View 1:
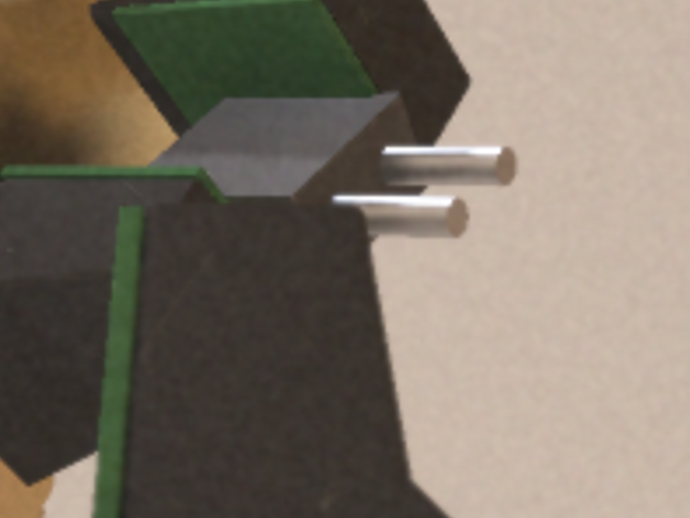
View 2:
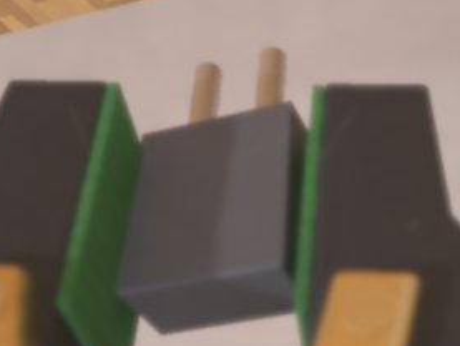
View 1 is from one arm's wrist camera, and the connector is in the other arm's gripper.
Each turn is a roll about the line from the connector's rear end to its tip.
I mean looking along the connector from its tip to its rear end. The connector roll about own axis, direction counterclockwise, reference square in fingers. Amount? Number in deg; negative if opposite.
-17
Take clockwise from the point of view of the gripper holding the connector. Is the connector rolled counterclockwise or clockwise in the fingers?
counterclockwise
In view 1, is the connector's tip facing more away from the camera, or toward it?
toward
